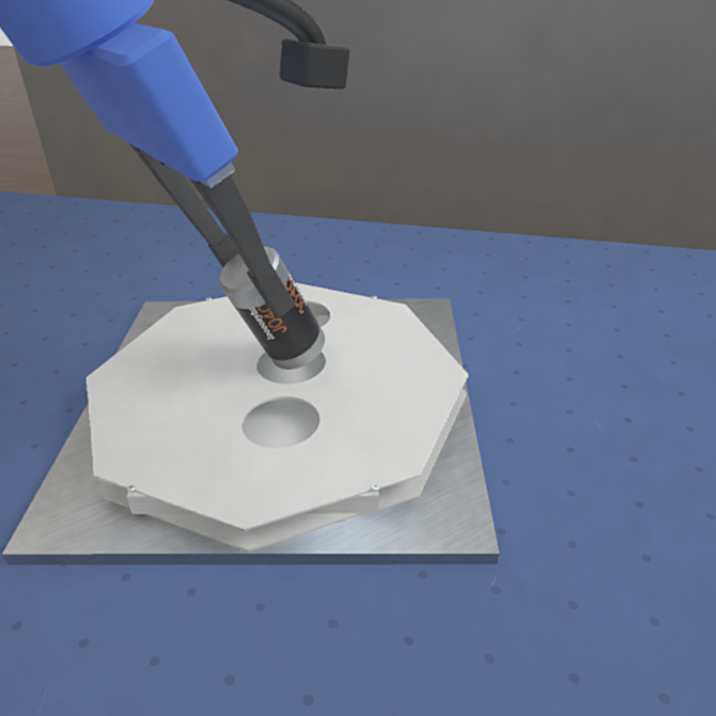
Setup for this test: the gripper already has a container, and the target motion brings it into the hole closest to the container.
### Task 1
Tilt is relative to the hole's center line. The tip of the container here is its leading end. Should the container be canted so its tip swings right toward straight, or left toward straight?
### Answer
Left
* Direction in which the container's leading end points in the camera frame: [0.34, 0.65, 0.68]
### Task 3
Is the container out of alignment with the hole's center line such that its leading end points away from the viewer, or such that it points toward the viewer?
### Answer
Away
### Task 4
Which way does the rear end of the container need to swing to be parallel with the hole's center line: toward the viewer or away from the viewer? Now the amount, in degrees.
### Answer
Away, 10°
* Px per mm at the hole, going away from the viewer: 0.8
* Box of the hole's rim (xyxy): [256, 343, 325, 383]
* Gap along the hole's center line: 10 mm
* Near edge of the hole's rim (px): (292, 383)
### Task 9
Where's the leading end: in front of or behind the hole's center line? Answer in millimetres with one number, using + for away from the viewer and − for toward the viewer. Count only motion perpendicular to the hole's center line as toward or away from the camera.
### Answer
3
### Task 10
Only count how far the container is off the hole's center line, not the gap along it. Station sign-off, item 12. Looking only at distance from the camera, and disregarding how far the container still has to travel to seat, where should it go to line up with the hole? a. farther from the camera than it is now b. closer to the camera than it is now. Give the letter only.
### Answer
b
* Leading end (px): (299, 348)
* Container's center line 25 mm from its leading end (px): (284, 324)
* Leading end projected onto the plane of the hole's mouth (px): (300, 359)
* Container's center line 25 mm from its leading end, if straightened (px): (296, 318)
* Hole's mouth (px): (291, 362)
